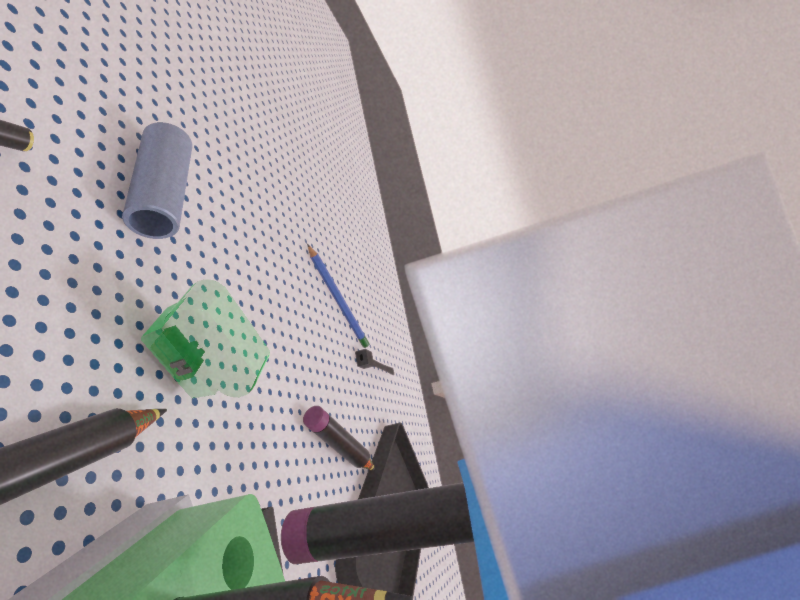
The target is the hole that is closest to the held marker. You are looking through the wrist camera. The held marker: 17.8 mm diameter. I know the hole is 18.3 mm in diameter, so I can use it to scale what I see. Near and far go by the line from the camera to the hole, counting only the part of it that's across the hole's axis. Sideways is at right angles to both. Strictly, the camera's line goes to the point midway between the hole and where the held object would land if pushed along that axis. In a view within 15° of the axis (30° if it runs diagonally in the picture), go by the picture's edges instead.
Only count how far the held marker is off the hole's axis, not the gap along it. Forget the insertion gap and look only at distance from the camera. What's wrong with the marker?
Too close to the camera.
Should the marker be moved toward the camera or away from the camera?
away from the camera
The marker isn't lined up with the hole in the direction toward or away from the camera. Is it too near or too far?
Too near
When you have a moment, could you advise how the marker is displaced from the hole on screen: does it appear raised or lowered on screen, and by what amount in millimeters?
Raised, 5.4 mm
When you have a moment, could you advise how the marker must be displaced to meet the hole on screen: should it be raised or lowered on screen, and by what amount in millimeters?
Lowered, 5.4 mm
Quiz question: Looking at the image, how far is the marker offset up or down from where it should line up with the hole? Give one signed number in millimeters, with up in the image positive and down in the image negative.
+5.4 mm
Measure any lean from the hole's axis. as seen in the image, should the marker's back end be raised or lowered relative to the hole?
it should be raised.
